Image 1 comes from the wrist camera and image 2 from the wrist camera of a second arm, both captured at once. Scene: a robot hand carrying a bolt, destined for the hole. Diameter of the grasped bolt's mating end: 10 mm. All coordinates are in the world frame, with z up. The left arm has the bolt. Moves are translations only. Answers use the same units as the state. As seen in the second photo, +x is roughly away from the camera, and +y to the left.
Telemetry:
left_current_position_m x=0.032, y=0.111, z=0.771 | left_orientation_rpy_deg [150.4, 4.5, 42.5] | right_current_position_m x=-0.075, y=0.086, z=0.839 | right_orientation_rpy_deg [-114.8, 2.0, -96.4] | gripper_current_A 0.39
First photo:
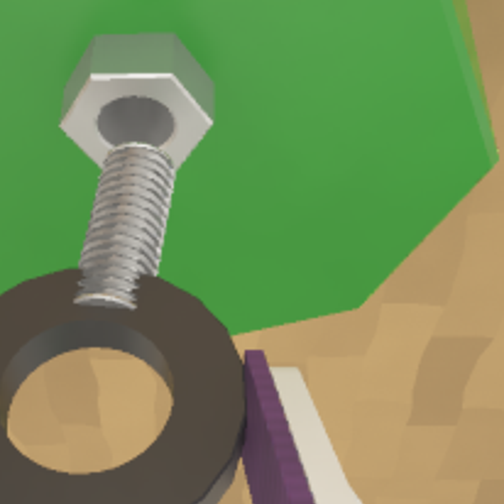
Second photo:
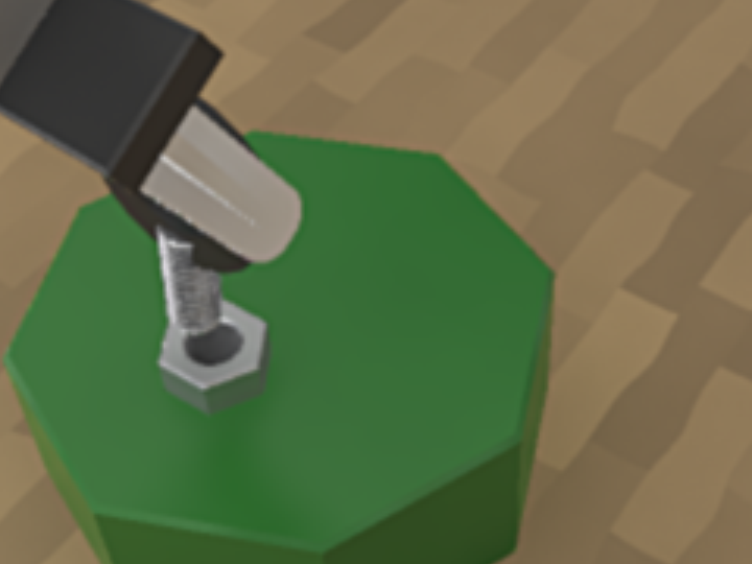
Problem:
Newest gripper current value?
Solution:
0.39 A
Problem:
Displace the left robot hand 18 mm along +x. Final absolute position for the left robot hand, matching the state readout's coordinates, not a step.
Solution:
x=0.050, y=0.111, z=0.771
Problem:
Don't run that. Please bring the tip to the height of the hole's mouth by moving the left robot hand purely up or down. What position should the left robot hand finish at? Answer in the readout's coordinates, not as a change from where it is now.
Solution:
x=0.032, y=0.111, z=0.762
